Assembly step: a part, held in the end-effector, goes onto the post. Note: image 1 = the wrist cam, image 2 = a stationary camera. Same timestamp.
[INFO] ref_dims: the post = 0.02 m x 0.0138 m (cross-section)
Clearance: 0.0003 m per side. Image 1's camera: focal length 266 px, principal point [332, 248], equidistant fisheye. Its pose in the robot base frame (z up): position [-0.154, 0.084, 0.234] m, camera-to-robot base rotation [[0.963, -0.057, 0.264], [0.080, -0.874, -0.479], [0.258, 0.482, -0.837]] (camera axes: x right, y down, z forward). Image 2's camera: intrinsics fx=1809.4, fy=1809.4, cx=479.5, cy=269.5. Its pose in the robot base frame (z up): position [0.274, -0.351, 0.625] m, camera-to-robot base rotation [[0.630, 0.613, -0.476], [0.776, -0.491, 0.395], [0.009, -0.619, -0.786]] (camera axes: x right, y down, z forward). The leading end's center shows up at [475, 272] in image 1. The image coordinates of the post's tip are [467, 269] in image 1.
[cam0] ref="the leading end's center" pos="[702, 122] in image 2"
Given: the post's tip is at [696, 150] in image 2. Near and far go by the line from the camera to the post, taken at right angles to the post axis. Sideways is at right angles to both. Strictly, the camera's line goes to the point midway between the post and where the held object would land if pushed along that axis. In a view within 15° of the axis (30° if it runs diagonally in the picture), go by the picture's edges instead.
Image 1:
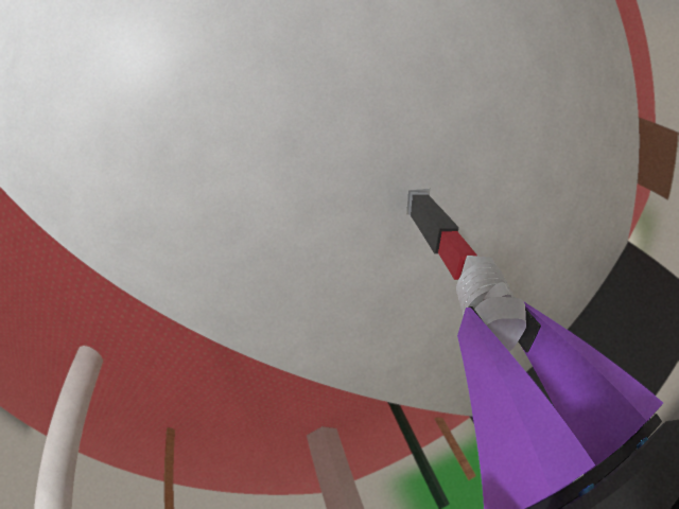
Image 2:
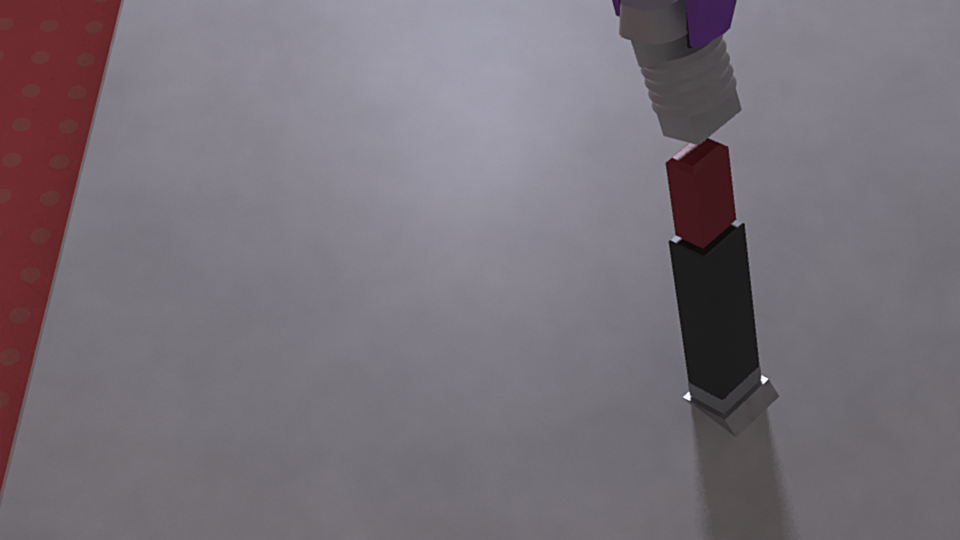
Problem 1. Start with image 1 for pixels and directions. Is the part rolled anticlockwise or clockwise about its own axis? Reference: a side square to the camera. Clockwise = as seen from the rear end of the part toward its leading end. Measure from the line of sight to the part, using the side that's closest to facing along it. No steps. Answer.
Clockwise
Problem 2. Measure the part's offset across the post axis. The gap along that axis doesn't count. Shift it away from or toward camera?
Away
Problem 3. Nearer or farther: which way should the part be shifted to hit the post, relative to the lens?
Farther
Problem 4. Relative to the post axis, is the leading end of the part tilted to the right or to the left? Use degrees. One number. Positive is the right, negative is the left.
8
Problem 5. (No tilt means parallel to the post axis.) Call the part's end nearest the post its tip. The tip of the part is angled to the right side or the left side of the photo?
It is angled to the right side.
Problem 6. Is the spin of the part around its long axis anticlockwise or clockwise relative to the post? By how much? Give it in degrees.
Clockwise, 1°
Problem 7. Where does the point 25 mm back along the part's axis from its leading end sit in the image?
[485, 297]
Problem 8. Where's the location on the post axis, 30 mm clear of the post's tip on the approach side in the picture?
[485, 297]
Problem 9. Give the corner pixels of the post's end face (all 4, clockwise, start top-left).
[463, 260], [475, 259], [470, 278], [458, 279]
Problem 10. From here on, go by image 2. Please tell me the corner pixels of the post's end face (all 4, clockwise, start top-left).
[672, 157], [700, 134], [720, 143], [692, 166]
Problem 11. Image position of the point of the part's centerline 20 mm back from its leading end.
[689, 76]
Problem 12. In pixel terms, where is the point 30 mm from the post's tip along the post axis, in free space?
[688, 85]
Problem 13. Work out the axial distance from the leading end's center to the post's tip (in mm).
10.0 mm
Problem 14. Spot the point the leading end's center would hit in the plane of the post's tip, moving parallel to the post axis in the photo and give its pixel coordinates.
[705, 144]
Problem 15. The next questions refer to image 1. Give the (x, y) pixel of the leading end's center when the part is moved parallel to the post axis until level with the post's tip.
[468, 263]
